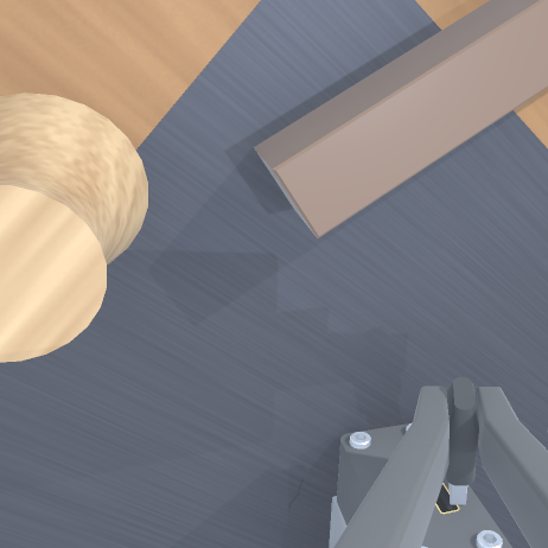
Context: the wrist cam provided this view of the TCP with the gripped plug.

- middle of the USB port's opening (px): [440, 495]
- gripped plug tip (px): [456, 486]
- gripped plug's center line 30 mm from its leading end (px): [461, 414]
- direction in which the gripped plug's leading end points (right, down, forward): [0.00, 0.83, 0.56]
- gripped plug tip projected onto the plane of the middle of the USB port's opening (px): [456, 491]
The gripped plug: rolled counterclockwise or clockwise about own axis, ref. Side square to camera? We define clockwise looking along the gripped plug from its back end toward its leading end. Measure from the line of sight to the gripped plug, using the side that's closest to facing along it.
counterclockwise
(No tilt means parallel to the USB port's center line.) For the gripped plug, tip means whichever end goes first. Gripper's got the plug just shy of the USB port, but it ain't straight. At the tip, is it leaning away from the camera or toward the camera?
Away
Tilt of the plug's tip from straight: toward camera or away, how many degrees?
Away, 17°
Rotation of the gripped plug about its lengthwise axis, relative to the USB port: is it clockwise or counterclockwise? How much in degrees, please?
clockwise, 22°
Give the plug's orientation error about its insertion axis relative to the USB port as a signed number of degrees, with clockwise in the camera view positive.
22°
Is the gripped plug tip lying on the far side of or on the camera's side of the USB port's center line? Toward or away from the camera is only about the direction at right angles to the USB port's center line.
far side
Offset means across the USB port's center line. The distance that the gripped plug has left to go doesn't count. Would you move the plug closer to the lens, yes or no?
Yes
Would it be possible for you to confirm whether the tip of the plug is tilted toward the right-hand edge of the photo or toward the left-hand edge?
It is tilted toward the right-hand edge.
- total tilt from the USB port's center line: 17°
